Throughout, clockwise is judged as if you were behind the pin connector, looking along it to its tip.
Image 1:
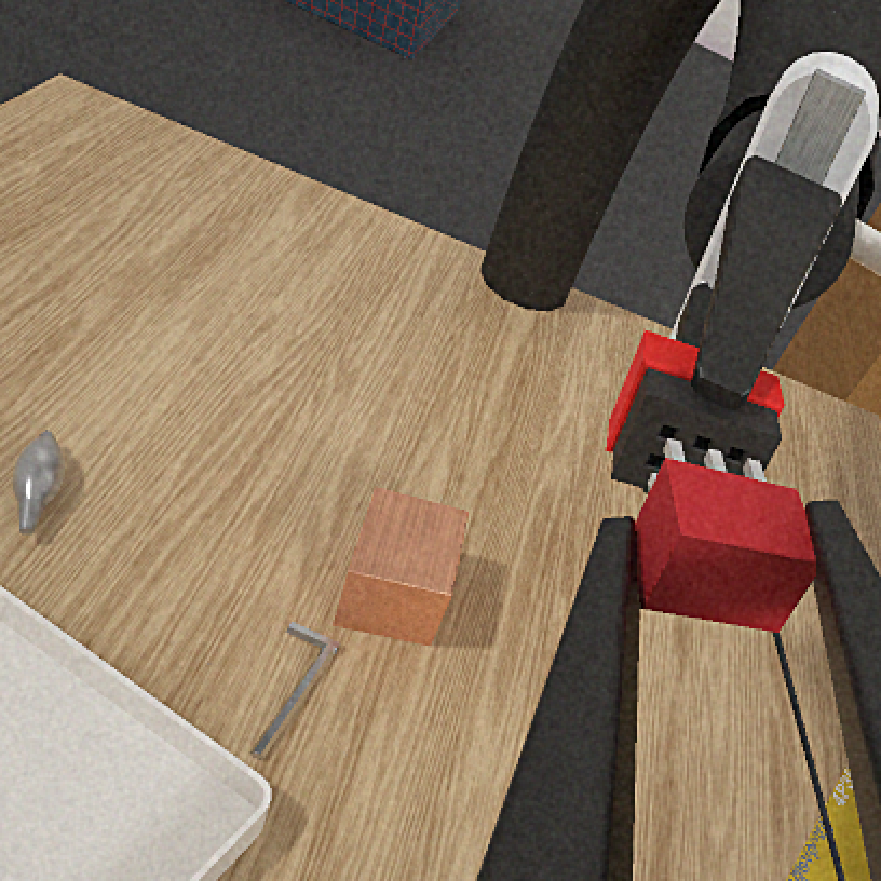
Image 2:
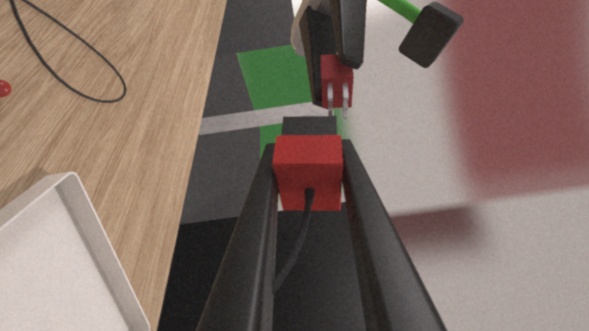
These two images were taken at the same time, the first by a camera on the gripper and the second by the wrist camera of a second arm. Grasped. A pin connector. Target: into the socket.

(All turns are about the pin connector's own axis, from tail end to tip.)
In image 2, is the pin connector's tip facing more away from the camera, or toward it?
toward

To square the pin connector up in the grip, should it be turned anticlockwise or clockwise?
anticlockwise
